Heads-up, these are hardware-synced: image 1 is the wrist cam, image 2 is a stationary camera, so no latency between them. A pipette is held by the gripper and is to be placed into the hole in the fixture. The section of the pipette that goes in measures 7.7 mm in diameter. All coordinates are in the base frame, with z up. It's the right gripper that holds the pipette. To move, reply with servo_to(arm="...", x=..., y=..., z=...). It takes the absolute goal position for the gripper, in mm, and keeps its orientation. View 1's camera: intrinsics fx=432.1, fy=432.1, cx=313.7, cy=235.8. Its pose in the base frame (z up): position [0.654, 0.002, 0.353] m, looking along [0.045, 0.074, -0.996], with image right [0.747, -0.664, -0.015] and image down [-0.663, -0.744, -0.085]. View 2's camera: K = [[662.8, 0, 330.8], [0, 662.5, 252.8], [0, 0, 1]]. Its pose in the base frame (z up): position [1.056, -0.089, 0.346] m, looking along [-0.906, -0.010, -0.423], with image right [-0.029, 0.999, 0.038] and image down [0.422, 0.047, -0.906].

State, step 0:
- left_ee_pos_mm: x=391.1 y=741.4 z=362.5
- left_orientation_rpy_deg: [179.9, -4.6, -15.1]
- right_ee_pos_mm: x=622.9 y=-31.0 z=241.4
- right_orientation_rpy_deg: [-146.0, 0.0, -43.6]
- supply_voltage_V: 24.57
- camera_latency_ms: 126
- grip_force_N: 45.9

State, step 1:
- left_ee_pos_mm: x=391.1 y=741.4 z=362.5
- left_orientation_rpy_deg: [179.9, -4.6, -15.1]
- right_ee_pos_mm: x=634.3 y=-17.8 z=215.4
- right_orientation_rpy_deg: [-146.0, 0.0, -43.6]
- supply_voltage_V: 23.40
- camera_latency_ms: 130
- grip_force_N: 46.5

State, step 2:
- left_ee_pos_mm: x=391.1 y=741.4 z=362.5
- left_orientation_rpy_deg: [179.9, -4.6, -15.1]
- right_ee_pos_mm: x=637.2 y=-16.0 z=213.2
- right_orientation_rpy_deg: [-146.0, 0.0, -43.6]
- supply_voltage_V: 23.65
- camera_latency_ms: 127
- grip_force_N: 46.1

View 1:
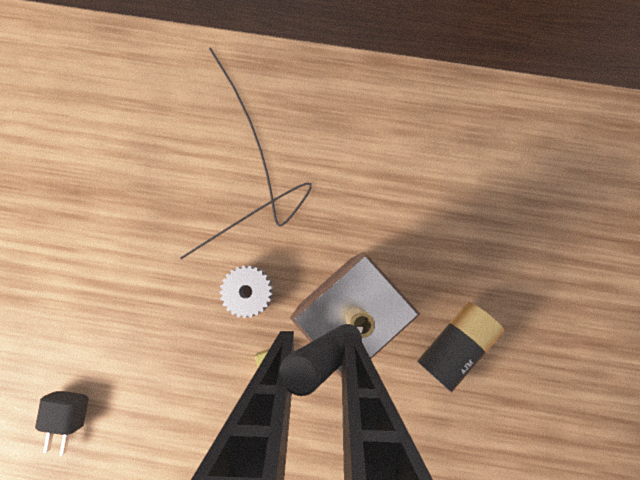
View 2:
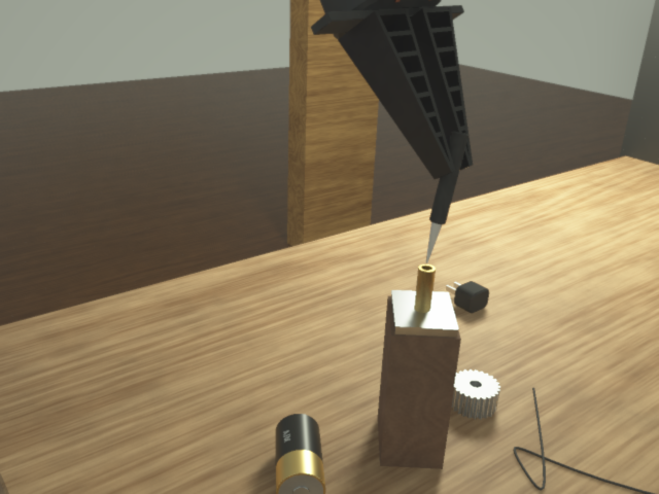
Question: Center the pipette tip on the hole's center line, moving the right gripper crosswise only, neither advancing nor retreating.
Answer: servo_to(arm="right", x=638.7, y=-15.6, z=213.2)
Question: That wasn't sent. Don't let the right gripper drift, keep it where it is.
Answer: servo_to(arm="right", x=637.2, y=-16.0, z=213.2)
